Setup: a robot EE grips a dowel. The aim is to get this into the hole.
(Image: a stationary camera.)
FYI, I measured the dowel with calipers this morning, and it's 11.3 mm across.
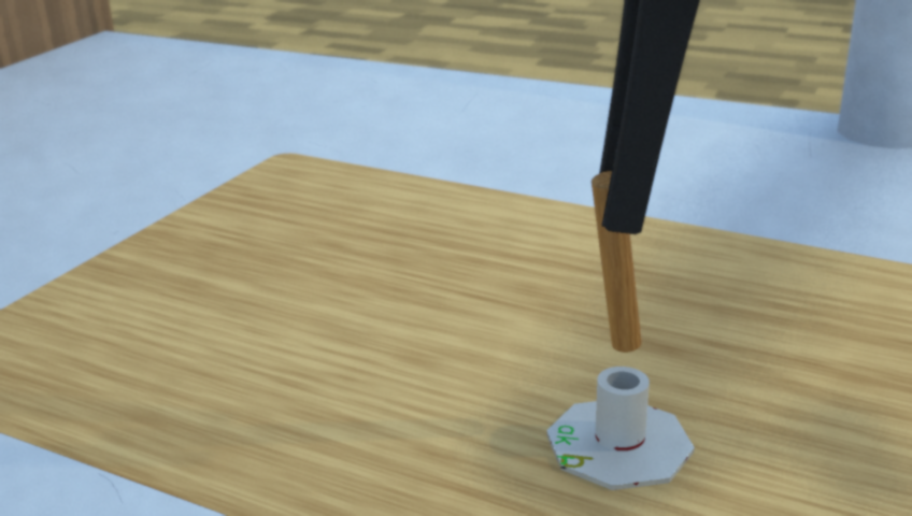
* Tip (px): [626, 342]
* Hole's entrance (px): [623, 380]
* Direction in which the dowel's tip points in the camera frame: [0.18, 0.82, 0.55]
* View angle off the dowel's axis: 51°
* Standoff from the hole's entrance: 11.6 mm
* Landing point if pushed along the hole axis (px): [625, 368]
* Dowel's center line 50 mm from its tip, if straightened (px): [633, 223]
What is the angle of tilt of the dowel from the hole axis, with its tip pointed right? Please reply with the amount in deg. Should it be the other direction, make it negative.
8
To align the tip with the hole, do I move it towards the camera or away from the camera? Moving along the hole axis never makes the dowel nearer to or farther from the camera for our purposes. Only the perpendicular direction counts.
Towards
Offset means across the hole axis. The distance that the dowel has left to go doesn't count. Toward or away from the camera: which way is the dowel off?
Away from the camera
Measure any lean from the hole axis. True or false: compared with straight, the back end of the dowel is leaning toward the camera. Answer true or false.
true
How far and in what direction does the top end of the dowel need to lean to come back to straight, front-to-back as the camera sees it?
8° away from the camera
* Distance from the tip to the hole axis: 8.3 mm
